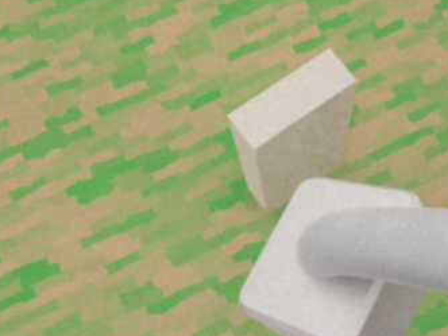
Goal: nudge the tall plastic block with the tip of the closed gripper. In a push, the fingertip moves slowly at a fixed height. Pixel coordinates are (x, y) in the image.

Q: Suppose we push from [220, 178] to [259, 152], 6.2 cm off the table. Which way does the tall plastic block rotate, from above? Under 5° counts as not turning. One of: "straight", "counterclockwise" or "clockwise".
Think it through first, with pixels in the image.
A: In the image, it goes mostly right.
The center of mass is at [294, 142]. Projected to the push's height, it's at [293, 128].
The push's line passes through the center of mass.
Pushing right, through the center of mass, slides it with almost no turn.
Answer: straight
